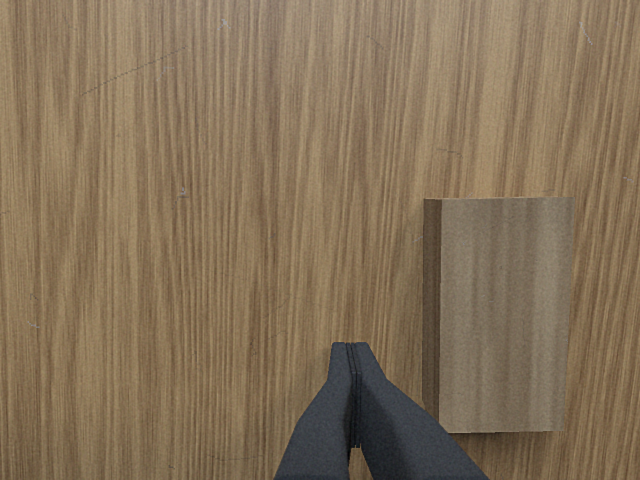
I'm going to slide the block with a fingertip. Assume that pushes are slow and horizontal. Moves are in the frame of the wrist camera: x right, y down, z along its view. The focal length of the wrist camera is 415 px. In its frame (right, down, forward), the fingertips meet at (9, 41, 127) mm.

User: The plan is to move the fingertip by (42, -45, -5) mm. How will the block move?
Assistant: It slides, and turns clockwise by about 25° (seen from above).

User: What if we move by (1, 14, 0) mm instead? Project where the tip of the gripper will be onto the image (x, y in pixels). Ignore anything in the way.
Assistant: (353, 419)

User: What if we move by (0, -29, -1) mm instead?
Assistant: (349, 278)

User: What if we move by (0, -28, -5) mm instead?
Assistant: (350, 282)
